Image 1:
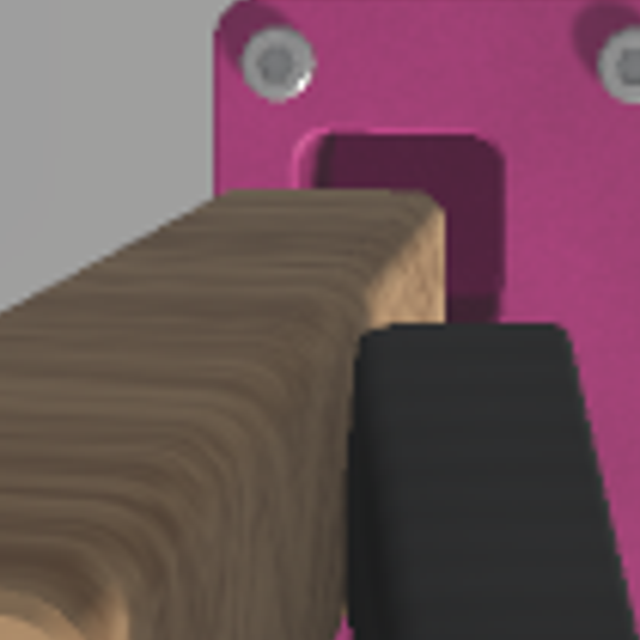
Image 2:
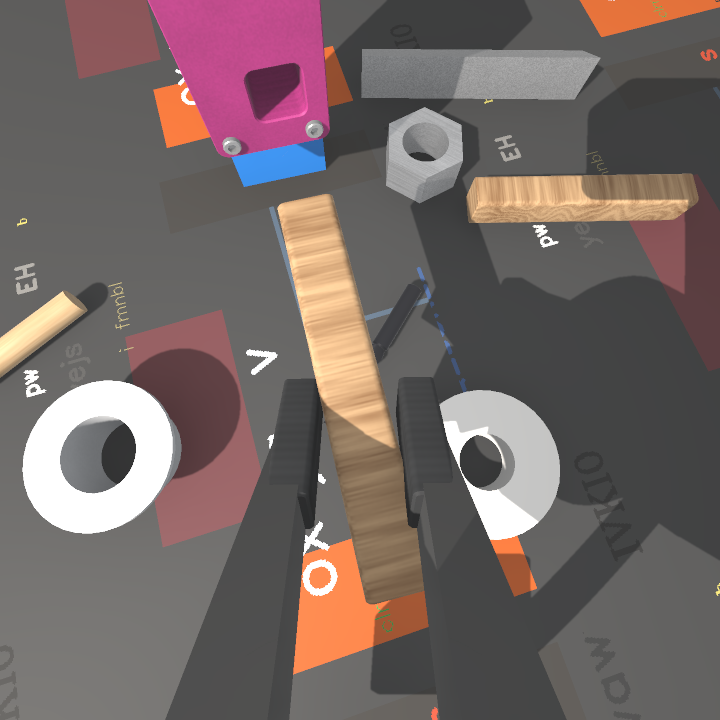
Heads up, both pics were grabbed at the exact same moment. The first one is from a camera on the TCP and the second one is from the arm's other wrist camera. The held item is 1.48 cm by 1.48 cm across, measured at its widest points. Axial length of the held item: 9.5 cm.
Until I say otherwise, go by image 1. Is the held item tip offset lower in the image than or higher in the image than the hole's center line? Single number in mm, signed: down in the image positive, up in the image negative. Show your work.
Leading end at (325, 305), hole at (396, 233)
Gap along the axis ≈ 41.4 mm
Pushed straight in, it lands at (393, 232)
Its miss has a component of 1.6 px up in the image
Scale that way ≈ 12.34 px/mm
Offset = 1.6 / 12.34 = 0.1 mm
Answer: -0.1
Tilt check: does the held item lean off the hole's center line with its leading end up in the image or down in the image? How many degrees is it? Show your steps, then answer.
Leading end at (325, 305)
50 mm back along its center line: (167, 476)
If it were straight, that would be at (167, 477)
The difference has a component of 0.8 px up in the image
At about 23.5 px/mm, that's 0.8 / 23.5 = 0.0 mm
Its rear end leans asin(0.0 / 50) = 0° that way
Answer: 0 degrees
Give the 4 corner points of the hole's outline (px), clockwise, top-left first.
(297, 132), (500, 134), (496, 336), (295, 329)
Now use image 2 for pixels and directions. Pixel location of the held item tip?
(307, 214)
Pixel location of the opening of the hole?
(277, 95)
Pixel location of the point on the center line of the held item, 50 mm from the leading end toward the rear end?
(350, 389)
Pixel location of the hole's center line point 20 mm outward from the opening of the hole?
(291, 150)
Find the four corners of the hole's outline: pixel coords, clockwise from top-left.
(243, 74), (300, 62), (307, 113), (257, 123)
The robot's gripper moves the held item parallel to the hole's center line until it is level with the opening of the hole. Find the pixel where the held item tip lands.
(278, 95)
